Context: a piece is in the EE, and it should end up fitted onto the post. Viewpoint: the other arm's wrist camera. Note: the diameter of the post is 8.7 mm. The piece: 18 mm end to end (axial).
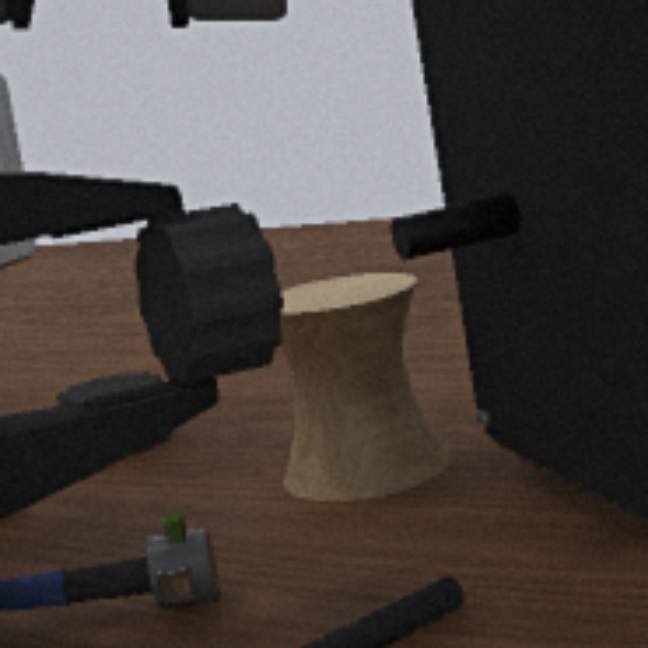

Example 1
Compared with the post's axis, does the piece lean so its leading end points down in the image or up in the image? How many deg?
2° down
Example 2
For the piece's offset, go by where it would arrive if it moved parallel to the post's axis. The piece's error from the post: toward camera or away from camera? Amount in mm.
Away from camera, 3.0 mm.
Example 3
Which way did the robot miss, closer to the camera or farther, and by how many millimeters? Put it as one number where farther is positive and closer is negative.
+3.0 mm
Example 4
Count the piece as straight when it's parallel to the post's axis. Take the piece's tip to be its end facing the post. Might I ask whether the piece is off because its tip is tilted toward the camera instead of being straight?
No
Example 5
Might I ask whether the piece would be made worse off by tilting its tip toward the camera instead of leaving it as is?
No
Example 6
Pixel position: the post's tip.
x=399, y=239
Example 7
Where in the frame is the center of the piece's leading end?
x=248, y=285
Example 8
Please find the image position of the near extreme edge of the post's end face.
x=407, y=237
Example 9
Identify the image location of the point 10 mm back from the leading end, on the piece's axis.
x=200, y=294
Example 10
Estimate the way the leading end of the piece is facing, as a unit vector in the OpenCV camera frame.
[0.87, -0.15, 0.47]
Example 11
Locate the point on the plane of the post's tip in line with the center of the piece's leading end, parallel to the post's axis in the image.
x=397, y=251
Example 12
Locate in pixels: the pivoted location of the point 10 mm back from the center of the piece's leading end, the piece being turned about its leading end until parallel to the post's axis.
x=199, y=296
